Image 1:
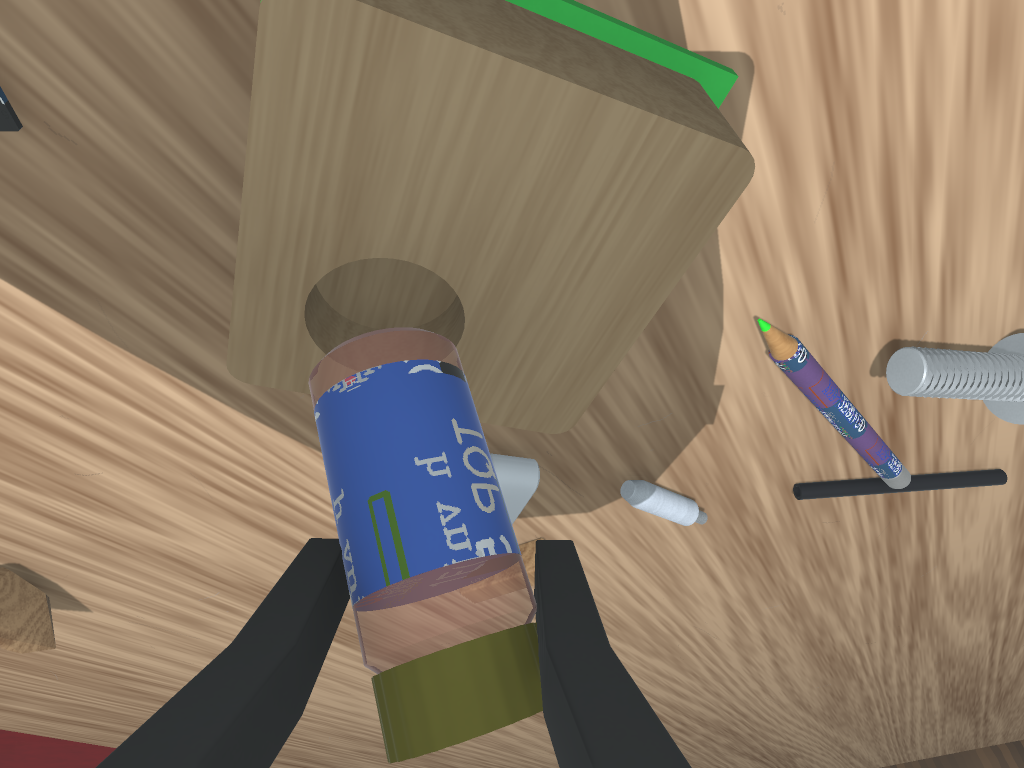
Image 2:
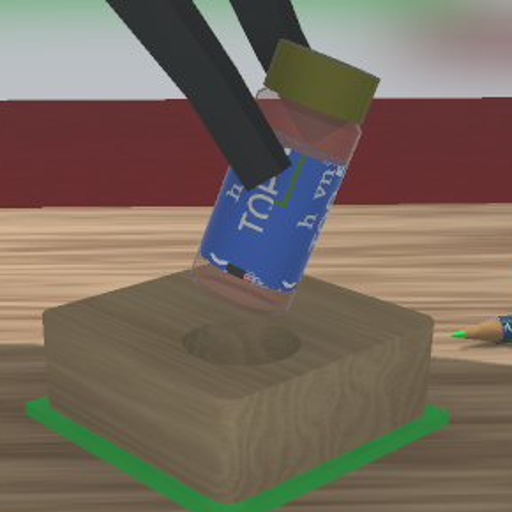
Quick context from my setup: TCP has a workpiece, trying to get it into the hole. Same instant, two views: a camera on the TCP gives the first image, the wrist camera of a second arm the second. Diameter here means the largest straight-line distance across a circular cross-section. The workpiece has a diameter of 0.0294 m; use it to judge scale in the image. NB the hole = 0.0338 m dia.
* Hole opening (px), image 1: (386, 322)
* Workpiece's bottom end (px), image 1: (383, 363)
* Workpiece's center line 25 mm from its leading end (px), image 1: (413, 480)
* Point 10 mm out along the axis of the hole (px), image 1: (384, 355)
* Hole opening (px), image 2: (241, 341)
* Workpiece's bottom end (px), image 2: (237, 294)
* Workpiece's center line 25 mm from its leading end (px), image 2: (270, 211)
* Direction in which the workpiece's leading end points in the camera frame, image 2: [-0.35, 0.86, 0.37]
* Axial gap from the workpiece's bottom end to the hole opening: 13.8 mm
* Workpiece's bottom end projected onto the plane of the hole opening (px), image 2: (236, 340)
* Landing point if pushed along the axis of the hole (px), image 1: (385, 316)
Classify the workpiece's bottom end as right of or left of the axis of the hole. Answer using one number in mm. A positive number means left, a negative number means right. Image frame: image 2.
+1.4
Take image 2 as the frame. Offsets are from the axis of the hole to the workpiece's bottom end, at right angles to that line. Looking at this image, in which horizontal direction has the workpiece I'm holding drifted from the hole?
To the left.
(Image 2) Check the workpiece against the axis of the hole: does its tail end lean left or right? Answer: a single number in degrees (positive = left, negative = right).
-20
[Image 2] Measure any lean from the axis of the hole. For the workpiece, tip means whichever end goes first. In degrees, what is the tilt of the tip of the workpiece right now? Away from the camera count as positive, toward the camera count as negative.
-4°
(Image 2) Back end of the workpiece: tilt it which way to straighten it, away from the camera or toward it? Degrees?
Toward the camera, 4°
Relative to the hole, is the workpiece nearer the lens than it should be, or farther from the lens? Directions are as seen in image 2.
Farther
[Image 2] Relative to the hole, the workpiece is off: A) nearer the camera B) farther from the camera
B
